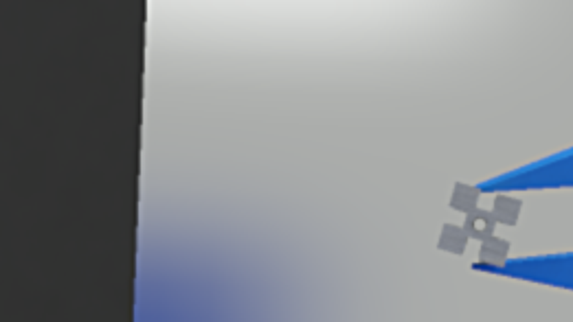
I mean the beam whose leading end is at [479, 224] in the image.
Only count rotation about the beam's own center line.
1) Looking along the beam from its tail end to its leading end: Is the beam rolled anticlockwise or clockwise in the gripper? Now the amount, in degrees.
14° anticlockwise
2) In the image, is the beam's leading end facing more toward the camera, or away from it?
toward
